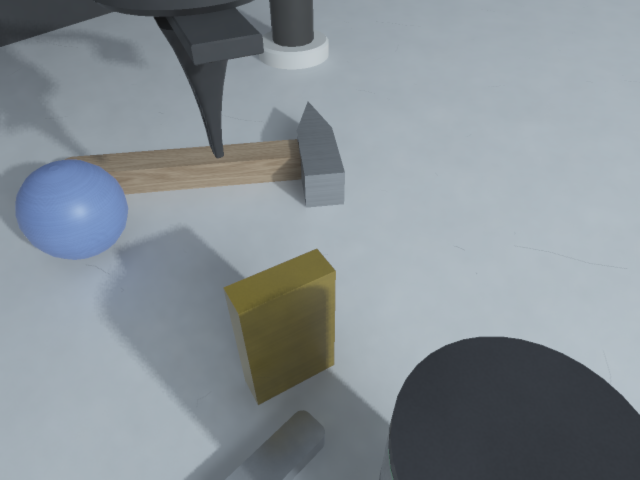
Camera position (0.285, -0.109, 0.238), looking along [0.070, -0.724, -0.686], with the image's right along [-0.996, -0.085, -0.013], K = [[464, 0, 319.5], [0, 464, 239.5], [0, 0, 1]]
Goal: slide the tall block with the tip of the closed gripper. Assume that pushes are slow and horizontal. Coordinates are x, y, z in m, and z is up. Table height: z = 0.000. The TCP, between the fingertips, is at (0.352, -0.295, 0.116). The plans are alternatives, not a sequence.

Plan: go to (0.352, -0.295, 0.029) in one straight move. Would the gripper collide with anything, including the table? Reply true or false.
false

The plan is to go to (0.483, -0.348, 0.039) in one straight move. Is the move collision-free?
No
